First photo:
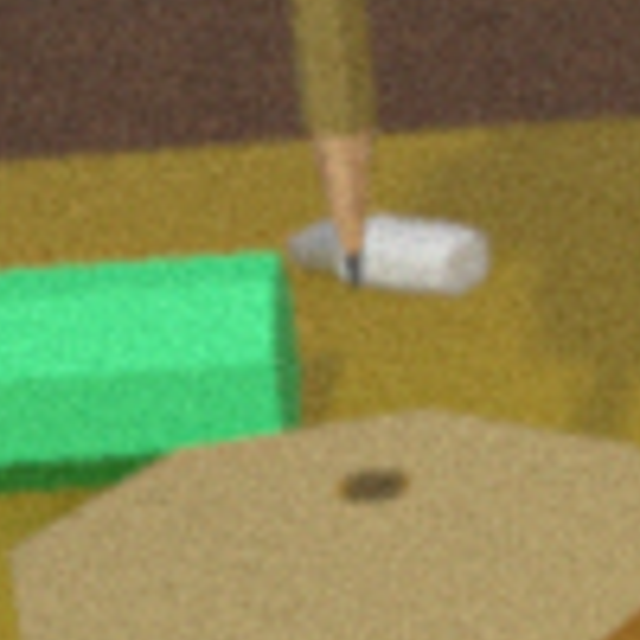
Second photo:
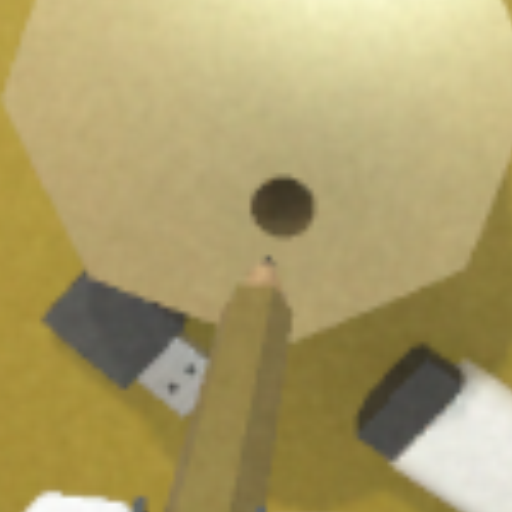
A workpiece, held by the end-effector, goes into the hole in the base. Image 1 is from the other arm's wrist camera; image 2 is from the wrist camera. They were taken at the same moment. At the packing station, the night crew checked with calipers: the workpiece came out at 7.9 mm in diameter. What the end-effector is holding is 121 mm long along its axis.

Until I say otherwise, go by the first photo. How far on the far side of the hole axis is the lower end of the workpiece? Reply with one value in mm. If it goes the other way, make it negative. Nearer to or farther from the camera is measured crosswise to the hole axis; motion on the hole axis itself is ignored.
-0.3
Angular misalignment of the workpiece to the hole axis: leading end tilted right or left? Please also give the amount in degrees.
0°
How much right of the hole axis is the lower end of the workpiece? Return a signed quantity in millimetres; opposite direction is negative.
+0.4
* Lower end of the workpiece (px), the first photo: (356, 288)
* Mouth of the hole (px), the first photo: (373, 486)
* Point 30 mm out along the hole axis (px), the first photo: (346, 228)
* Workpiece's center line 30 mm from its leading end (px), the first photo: (328, 17)
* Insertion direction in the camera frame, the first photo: [0.07, 0.95, 0.32]
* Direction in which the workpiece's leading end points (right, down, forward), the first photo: [0.07, 0.95, 0.31]
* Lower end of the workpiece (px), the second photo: (268, 259)
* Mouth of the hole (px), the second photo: (283, 207)
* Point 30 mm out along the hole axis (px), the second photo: (268, 279)
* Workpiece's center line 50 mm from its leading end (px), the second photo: (229, 441)
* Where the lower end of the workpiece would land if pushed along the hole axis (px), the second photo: (279, 206)
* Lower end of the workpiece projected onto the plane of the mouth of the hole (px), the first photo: (377, 486)
